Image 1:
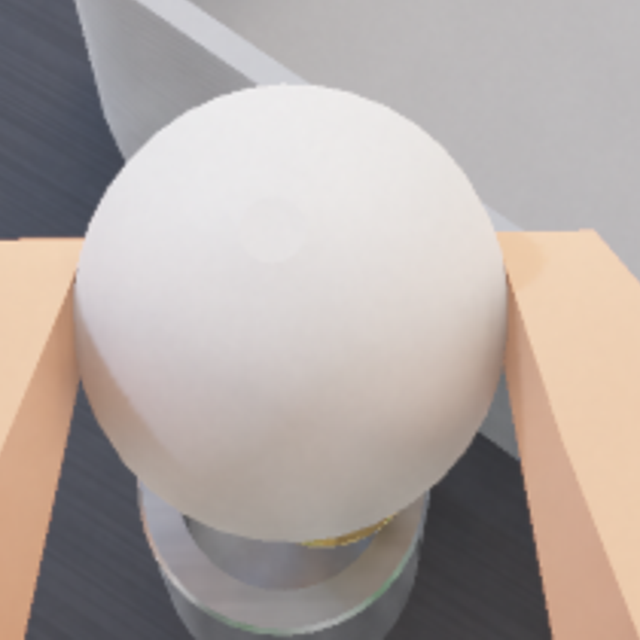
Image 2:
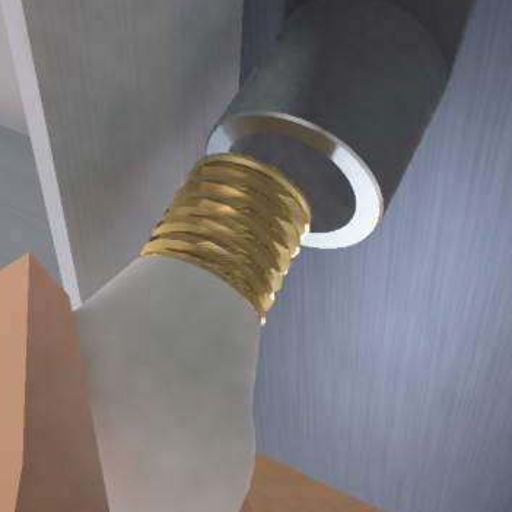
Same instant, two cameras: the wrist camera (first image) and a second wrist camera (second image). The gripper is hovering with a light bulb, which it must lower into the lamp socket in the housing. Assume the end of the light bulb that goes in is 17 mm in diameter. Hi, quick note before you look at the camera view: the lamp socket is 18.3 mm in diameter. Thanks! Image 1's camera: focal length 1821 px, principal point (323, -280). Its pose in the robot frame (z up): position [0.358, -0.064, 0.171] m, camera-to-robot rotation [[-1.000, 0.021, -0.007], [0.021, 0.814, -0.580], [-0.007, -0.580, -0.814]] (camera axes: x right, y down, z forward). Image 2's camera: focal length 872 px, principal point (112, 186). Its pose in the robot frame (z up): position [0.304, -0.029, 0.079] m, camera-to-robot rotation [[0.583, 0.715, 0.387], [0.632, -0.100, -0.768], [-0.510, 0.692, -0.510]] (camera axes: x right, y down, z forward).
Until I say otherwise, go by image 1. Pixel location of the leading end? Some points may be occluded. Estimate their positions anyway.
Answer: (324, 441)
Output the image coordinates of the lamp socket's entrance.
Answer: (283, 472)
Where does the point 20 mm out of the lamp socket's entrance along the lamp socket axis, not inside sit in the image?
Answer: (277, 407)
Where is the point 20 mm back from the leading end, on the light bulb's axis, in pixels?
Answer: (307, 371)
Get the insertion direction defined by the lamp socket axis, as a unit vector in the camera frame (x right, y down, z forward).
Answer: [0.01, 0.58, 0.81]
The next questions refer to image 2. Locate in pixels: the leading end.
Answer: (251, 195)
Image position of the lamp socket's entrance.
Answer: (288, 185)
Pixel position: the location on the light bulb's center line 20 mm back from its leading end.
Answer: (182, 322)
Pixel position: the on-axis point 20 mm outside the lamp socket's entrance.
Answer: (220, 301)
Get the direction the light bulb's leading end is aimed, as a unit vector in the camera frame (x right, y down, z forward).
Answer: [0.48, -0.73, 0.49]
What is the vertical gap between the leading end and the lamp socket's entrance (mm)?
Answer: 5
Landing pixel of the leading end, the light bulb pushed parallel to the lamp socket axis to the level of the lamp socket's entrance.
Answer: (268, 166)
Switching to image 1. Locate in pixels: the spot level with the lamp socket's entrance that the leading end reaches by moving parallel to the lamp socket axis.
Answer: (325, 458)
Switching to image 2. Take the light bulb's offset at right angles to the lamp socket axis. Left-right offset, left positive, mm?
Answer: 3 mm
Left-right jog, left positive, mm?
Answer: -3 mm
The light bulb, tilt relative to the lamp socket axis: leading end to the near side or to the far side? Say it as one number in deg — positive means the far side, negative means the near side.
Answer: -2
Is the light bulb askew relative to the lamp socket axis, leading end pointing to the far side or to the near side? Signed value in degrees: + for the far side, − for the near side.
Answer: -2
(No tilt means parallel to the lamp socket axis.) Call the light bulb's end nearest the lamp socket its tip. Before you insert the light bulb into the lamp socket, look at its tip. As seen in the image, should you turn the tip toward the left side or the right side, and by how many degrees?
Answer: The right side, 3 degrees
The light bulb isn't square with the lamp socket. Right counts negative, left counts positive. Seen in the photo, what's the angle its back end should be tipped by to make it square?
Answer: 3°
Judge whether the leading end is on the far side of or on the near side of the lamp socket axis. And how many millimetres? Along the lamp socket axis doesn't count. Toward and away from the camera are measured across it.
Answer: 1 mm to the near side
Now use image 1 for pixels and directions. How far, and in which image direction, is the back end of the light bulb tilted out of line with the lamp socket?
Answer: 3° to the left
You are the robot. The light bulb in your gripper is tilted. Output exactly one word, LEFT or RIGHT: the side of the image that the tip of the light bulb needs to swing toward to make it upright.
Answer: LEFT
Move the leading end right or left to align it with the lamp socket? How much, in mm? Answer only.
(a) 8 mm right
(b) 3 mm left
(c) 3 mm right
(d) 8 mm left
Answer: b
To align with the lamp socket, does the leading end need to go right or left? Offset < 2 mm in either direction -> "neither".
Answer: Left
